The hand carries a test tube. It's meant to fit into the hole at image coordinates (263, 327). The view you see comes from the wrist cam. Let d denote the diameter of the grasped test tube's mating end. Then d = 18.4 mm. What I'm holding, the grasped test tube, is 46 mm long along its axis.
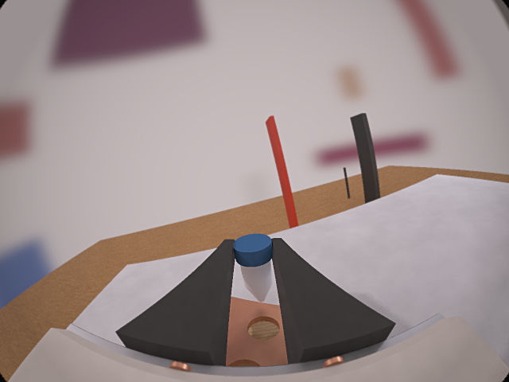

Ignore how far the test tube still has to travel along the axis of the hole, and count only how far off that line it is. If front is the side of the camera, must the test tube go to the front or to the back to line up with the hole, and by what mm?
To the front, 20.2 mm.

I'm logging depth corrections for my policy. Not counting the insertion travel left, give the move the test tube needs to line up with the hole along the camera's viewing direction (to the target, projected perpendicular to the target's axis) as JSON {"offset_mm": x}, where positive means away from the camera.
{"offset_mm": -20.2}

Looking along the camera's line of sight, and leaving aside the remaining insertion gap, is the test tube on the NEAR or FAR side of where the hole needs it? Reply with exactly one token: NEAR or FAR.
FAR

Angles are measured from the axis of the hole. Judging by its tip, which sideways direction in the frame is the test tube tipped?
Right

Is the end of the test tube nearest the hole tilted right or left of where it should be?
right
